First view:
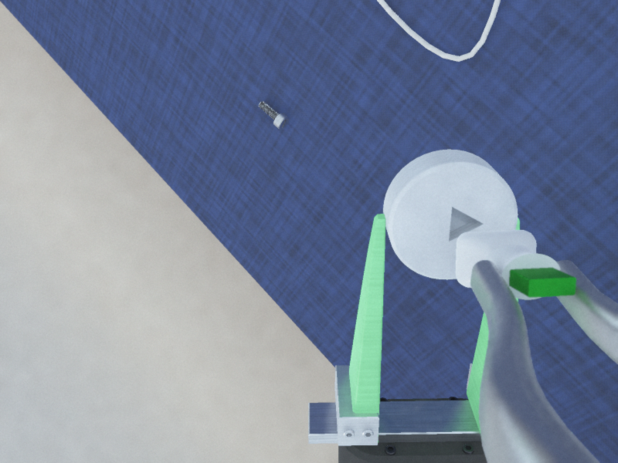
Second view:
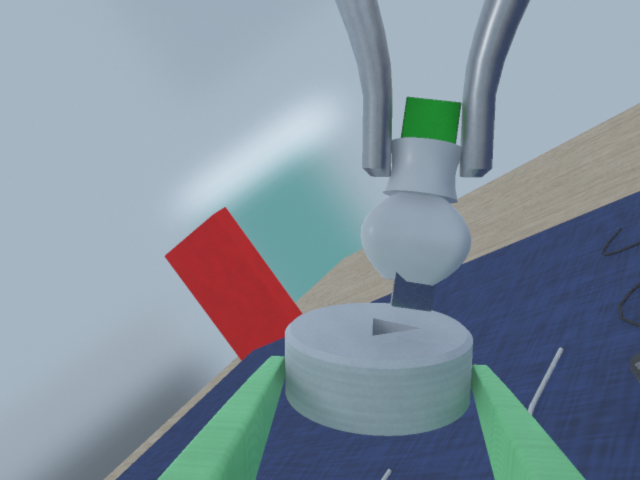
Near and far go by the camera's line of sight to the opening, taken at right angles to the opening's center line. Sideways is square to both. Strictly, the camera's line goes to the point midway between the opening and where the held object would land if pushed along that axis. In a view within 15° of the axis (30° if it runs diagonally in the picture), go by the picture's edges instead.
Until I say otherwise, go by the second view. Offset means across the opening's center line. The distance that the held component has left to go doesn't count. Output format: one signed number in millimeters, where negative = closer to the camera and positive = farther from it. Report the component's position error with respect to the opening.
-5.8

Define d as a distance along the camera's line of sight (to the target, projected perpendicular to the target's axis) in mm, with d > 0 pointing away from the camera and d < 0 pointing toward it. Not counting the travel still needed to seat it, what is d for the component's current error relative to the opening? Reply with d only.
-5.8

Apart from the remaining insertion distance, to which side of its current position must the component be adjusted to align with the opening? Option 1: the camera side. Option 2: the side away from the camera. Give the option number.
2

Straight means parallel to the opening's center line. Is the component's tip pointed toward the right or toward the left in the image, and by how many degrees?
Toward the left, 7°

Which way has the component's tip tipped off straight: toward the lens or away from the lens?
Toward the lens, by 15°.

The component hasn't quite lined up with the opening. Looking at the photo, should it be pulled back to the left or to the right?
It should be pulled back to the left.

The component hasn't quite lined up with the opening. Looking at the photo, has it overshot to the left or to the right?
It has overshot to the right.

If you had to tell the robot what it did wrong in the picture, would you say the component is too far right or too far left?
I'd say it's too far right.
